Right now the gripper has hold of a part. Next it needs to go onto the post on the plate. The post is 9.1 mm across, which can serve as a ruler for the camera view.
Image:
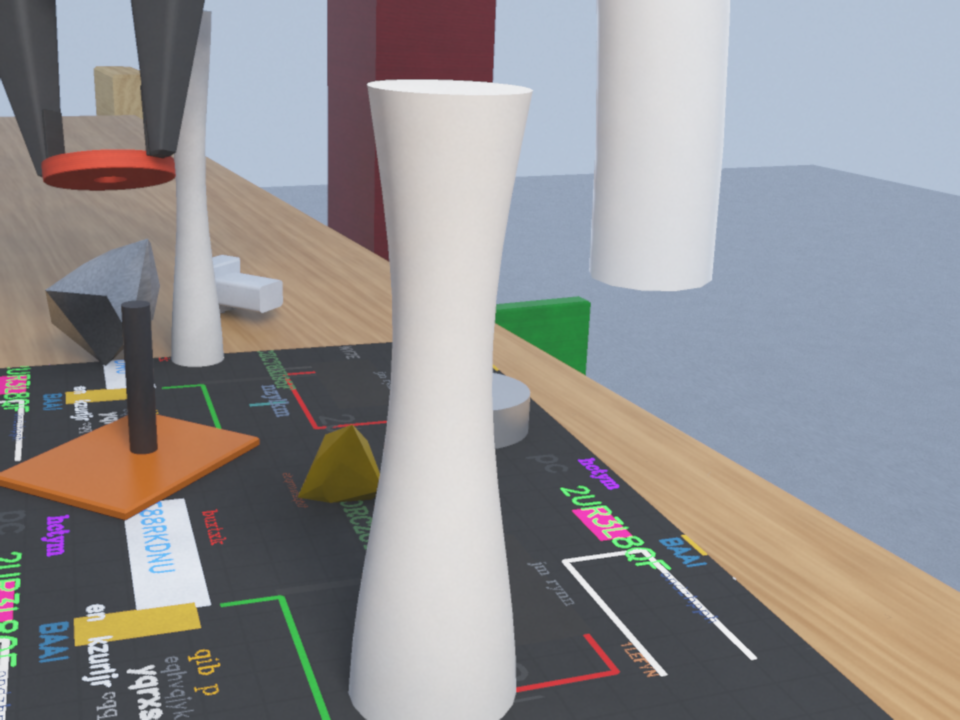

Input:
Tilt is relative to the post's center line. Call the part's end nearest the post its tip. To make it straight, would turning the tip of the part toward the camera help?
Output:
No
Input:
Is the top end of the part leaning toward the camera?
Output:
No
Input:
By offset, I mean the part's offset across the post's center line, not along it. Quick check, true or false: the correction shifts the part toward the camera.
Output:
True
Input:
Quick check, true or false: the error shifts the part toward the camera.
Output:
False
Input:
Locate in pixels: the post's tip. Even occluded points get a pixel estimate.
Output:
(135, 304)
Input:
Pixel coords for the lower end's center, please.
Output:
(110, 179)
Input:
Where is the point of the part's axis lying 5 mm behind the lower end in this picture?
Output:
(109, 164)
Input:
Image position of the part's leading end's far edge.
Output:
(112, 190)
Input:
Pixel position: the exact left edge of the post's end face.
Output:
(120, 304)
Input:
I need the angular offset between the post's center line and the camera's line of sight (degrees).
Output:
74.8 degrees
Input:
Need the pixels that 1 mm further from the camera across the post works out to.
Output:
0.8
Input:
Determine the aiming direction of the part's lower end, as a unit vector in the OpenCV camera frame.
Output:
[0.09, 1.00, 0.00]
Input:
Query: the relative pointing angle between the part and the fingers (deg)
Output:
0.0 degrees
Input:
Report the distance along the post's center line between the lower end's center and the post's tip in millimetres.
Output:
36 mm
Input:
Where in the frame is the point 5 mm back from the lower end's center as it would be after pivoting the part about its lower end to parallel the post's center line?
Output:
(109, 164)
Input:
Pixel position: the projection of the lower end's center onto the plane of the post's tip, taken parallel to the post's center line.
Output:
(117, 284)
